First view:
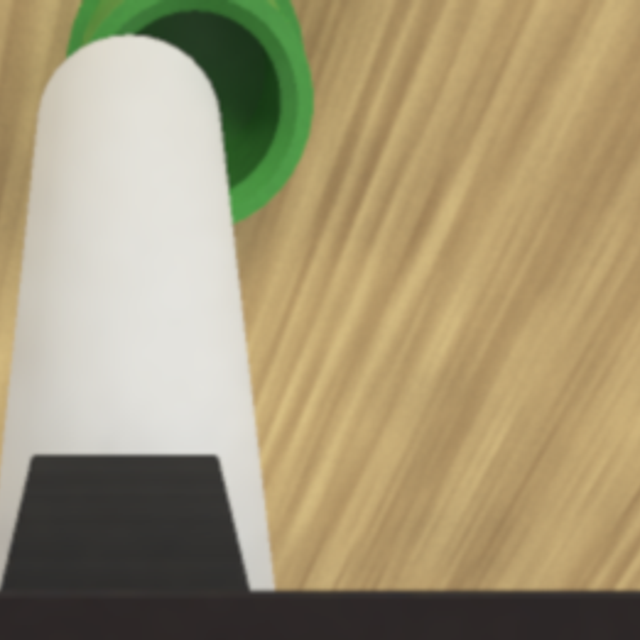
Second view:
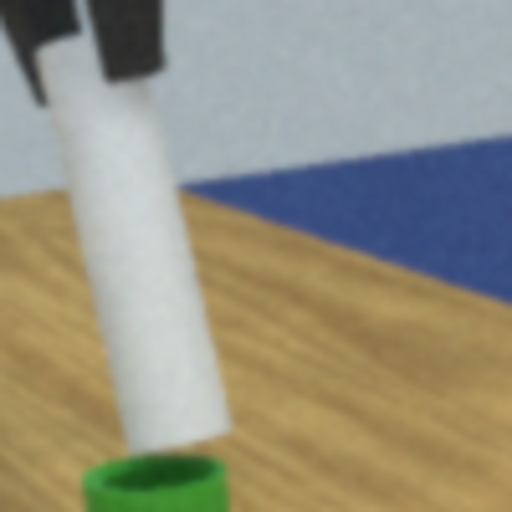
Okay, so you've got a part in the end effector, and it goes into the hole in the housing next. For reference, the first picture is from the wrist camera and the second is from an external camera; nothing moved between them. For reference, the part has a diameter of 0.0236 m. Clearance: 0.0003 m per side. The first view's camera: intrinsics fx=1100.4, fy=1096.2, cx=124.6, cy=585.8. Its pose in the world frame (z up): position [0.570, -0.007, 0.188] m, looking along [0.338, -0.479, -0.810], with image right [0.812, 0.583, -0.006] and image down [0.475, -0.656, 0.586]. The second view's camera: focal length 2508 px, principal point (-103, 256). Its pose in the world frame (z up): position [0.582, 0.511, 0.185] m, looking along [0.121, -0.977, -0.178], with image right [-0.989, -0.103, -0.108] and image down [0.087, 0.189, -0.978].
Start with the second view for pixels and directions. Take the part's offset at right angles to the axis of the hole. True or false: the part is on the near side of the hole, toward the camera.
False
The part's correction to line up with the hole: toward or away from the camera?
Toward
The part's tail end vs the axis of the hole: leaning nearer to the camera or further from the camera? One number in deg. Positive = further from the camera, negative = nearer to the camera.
11
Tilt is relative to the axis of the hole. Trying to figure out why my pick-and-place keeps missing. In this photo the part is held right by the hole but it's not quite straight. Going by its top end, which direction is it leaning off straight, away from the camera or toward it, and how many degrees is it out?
Away from the camera, 11°
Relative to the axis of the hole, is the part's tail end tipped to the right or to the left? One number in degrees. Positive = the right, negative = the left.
-8
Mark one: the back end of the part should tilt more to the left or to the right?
right
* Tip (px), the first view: (128, 128)
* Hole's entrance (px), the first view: (192, 113)
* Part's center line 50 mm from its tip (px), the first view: (129, 370)
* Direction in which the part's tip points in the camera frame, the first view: [0.00, -0.76, 0.65]
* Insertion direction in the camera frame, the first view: [0.01, -0.59, 0.81]
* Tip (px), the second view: (180, 440)
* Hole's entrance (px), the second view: (154, 472)
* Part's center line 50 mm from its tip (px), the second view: (130, 223)
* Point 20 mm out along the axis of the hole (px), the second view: (146, 385)
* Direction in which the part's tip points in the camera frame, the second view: [0.22, 0.97, -0.03]
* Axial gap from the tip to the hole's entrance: 5.3 mm
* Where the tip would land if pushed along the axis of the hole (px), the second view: (182, 463)
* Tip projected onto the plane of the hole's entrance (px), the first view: (128, 119)
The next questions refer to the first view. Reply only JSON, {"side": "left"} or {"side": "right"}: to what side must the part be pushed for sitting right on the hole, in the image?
{"side": "right"}
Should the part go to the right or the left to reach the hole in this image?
The right
